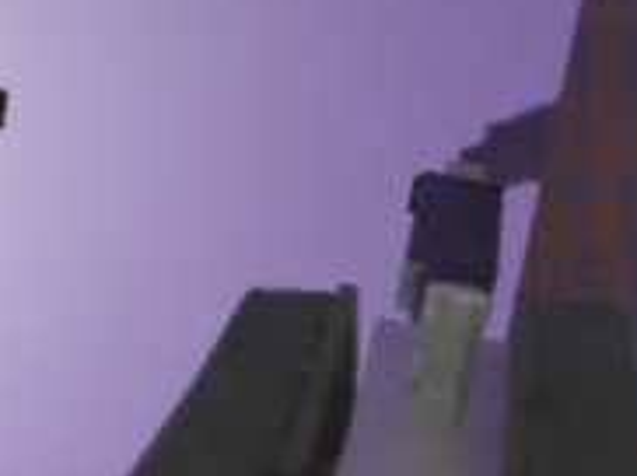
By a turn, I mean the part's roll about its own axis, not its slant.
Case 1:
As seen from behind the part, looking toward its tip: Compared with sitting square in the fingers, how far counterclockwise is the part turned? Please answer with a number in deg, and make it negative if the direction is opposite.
-10
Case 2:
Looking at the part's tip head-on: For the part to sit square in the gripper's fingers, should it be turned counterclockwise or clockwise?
Clockwise
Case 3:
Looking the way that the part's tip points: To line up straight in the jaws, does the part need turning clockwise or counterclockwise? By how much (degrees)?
10 degrees counterclockwise
